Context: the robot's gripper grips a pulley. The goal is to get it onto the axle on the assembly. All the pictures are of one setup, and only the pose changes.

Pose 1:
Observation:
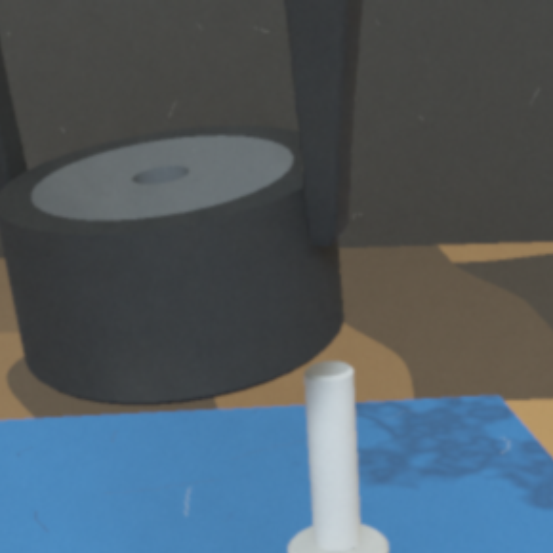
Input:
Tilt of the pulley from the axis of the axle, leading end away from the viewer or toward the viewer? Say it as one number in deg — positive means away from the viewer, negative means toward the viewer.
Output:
3

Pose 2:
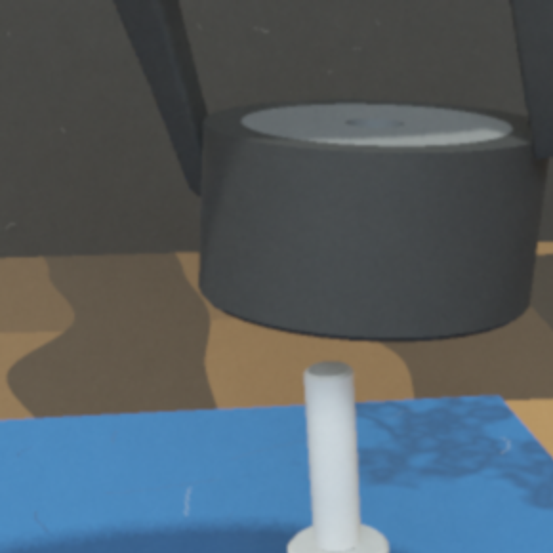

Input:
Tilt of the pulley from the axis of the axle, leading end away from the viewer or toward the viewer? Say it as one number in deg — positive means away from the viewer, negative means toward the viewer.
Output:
-3

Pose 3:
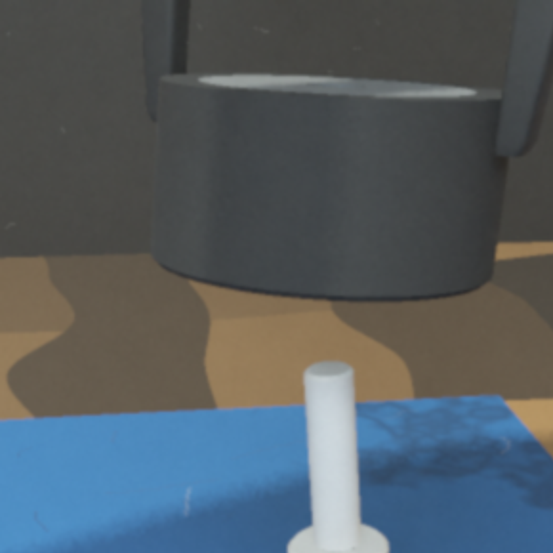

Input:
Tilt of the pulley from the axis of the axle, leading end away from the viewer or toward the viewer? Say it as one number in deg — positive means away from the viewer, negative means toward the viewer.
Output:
-7

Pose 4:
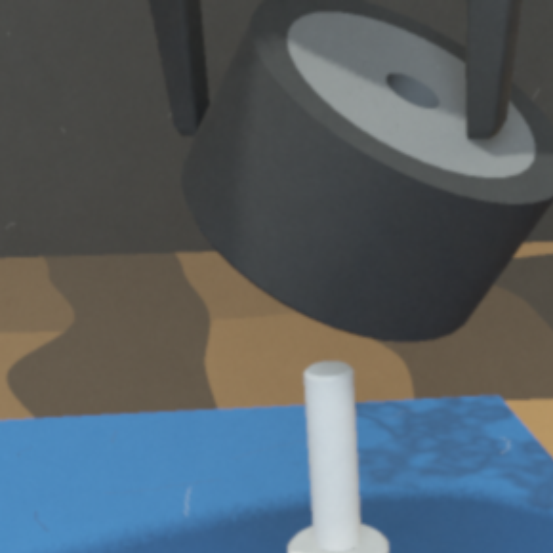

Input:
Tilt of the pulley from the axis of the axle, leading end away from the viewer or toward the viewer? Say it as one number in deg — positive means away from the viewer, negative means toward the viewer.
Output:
17

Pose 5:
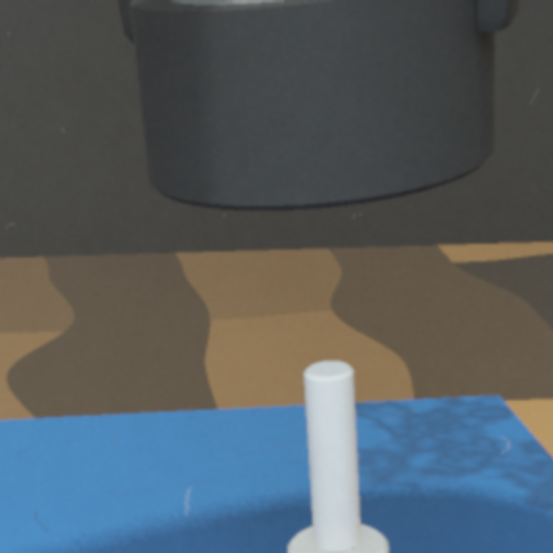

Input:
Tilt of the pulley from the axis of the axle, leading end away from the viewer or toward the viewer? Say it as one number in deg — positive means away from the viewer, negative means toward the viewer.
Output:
0

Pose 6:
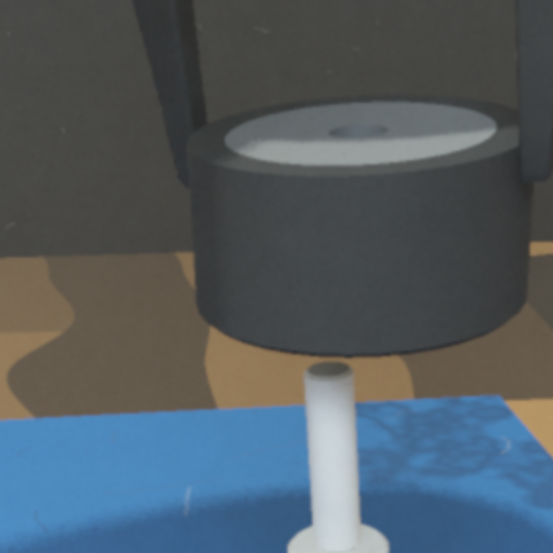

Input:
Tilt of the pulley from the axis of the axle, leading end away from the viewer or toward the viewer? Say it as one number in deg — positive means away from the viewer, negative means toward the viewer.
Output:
1

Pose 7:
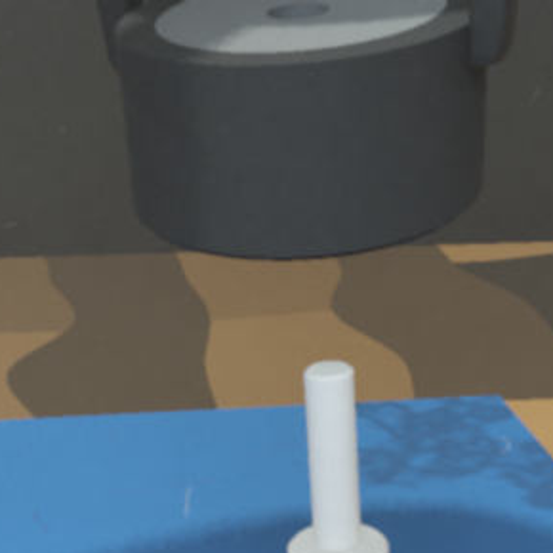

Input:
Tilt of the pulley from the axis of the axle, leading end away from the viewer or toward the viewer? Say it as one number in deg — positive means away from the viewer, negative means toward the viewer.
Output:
7

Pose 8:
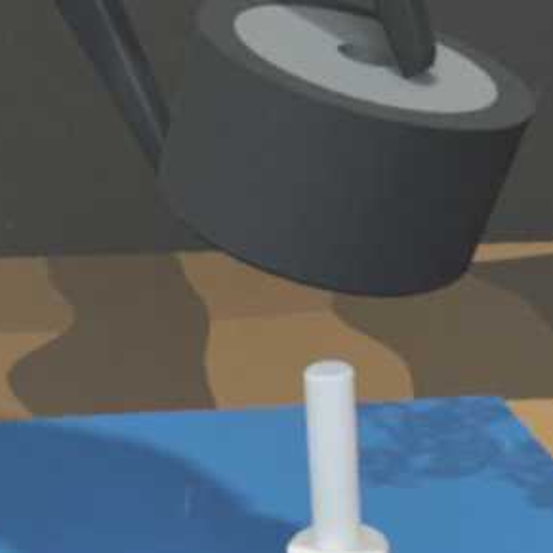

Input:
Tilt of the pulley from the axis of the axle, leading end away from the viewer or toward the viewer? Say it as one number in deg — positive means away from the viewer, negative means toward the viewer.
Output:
9
